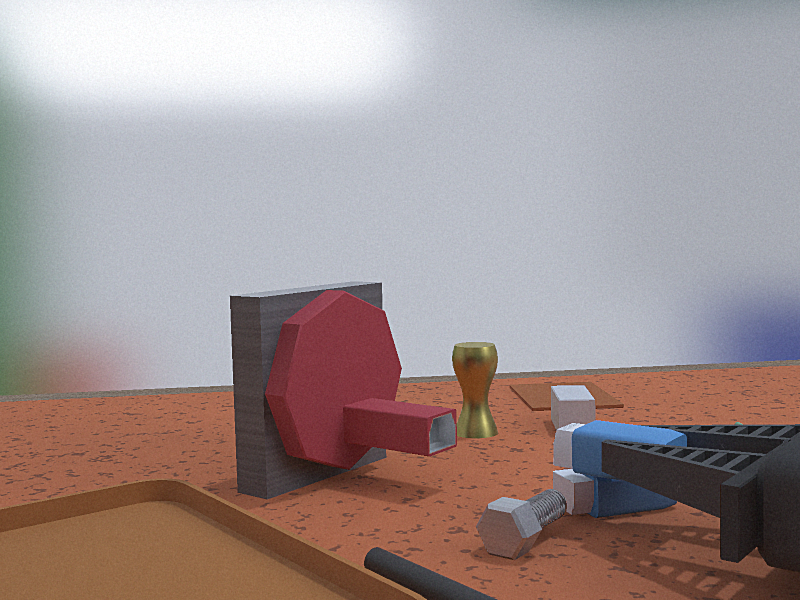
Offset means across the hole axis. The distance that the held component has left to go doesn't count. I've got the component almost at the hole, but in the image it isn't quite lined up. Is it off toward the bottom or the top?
top
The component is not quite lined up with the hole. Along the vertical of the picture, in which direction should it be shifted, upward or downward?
Downward
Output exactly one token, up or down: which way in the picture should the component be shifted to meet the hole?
down
